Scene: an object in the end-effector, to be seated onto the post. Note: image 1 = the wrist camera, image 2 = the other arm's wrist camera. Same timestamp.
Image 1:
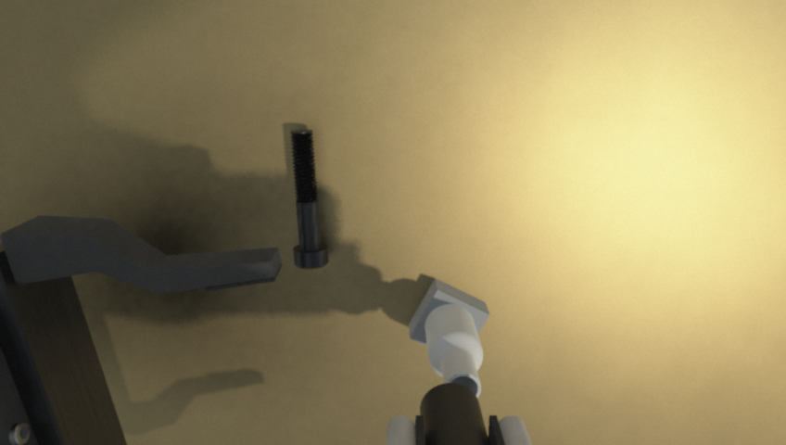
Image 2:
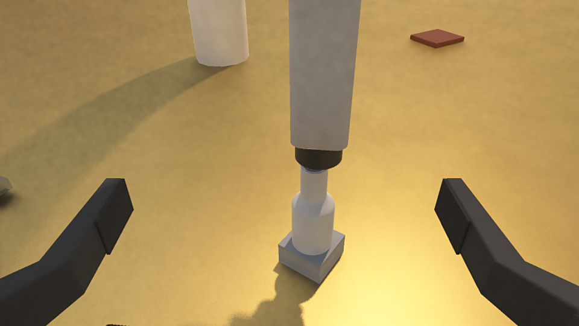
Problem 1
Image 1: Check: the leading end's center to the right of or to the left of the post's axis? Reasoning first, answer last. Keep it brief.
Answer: Leading end at (449, 408), post at (463, 389)
Gap along the axis ≈ 7.1 mm
Pushed straight on, it lands at (447, 394)
Its miss has a component of 16.4 px left
Scale that way ≈ 3.41 px/mm
Offset = 16.4 / 3.41 = 4.8 mm
Final answer: left
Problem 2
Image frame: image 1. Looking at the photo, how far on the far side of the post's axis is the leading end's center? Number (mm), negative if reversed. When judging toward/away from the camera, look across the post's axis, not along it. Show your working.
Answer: Image 1: leading end at (449, 408), post at (463, 389)
Image 2: leading end at (318, 156), post at (314, 165)
Let g be the gap along the axis, d the offset away from image 1's camera, and s the offset to the right in image 1
s ≈ -4.8 mm
In image 1 it looks 4.4 mm out along the axis: 0.55 g + 0.84 d + 0.02 s = 4.4
In image 2 it looks 3.0 mm out along the axis: 0.81 g + 0.07 d + 0.58 s = 3.0
Solving: g = 7.1 mm, d = 0.7 mm
Final answer: 0.7
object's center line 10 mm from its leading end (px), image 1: (453, 431)
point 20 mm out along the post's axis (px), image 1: (472, 432)
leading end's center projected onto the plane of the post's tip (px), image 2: (317, 172)
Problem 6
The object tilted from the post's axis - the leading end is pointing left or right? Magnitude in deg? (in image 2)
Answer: 0°
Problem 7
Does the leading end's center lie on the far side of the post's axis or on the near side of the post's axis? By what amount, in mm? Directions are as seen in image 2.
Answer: 4.7 mm to the near side
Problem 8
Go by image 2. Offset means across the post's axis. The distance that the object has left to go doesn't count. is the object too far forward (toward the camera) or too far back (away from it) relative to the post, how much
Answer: too far forward, 4.7 mm
